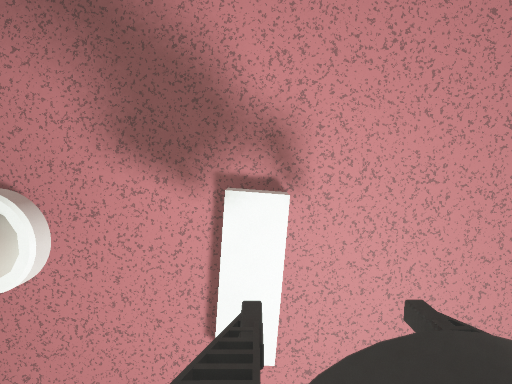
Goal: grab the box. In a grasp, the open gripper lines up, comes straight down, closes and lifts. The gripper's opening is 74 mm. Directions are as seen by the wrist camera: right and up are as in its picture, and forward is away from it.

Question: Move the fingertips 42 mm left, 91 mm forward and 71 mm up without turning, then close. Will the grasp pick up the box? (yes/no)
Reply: no
